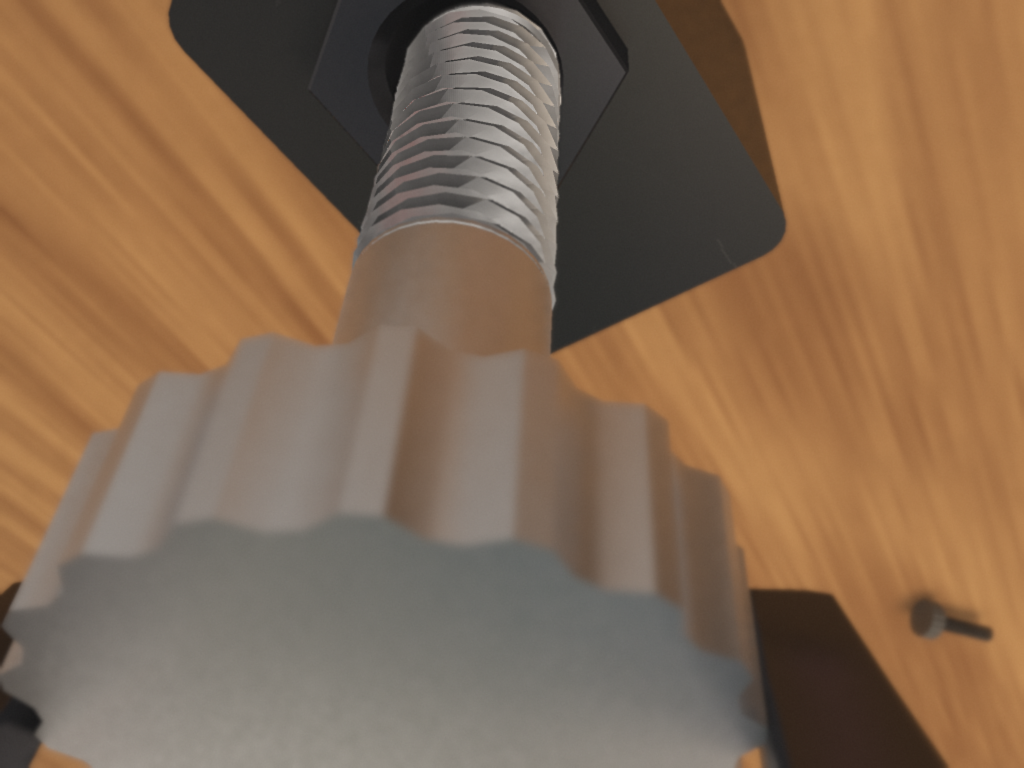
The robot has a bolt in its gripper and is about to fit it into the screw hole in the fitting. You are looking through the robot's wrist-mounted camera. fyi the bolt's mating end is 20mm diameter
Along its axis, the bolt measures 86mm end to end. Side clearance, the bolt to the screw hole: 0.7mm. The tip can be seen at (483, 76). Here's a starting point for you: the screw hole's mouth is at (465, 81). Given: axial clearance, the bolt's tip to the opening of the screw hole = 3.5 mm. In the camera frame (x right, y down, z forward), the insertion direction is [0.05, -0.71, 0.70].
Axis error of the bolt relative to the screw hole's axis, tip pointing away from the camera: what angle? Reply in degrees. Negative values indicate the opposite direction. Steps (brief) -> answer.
If it were straight, the bolt would be seen about 29° from end-on
It's seen about 29° from end-on
Its back end leans 29 - 29 = 0°
=> 0
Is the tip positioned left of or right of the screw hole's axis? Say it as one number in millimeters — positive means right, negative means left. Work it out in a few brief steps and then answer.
Tip at (483, 76), screw hole at (465, 81)
Gap along the axis ≈ 3.5 mm
Pushed straight in, it lands at (485, 62)
Its miss has a component of 16.8 px right
Scale that way ≈ 7.79 px/mm
Offset = 16.8 / 7.79 = 2.2 mm
=> 2.2
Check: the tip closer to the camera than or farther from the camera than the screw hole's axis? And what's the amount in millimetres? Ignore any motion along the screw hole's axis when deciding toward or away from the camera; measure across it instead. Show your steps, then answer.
Tip at (483, 76), screw hole at (465, 81)
Gap along the axis ≈ 3.5 mm
Pushed straight in, it lands at (485, 62)
Its miss has a component of 22.0 px closer to the camera
Scale that way ≈ 7.15 px/mm
Offset = 22.0 / 7.15 = 3.1 mm
=> 3.1 mm closer
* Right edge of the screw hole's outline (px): (546, 96)
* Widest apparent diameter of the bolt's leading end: 145 px
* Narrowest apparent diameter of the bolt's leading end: 132 px
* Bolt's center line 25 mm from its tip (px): (466, 191)
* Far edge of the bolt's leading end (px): (473, 138)
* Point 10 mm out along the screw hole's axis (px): (458, 122)
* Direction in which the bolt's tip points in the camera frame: [0.05, -0.71, 0.70]
